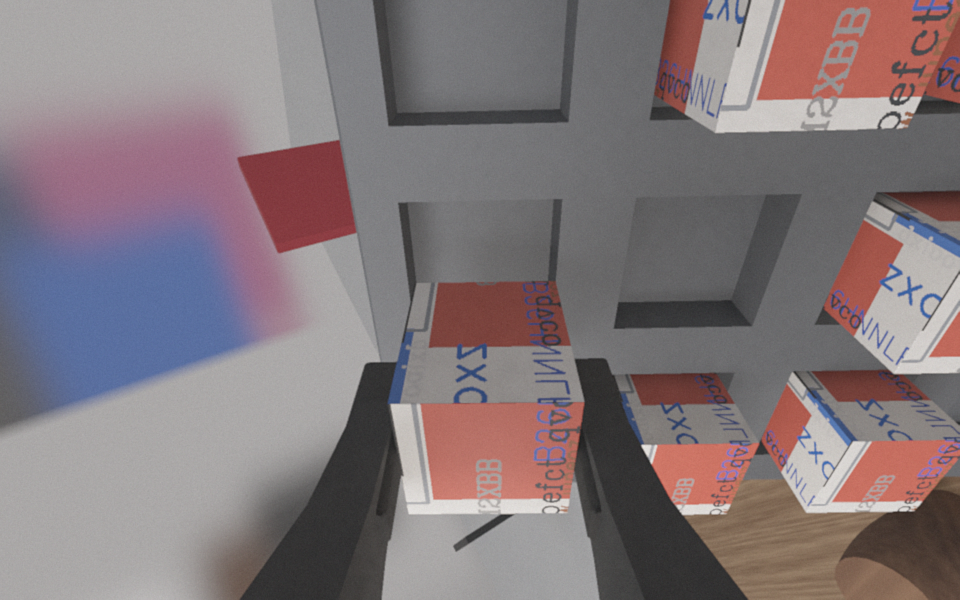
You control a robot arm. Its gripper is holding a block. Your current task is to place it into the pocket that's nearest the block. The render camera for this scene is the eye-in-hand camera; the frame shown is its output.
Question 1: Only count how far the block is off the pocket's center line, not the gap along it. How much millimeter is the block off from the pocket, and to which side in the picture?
1 mm to the right

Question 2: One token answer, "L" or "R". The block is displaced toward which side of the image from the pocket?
R

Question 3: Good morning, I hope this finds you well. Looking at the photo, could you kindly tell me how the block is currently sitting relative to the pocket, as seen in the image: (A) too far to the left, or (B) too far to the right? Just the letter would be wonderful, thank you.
B

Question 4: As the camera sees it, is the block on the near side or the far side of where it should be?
the far side

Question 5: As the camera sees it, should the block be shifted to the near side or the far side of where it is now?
the near side

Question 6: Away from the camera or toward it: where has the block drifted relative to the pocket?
Away from it
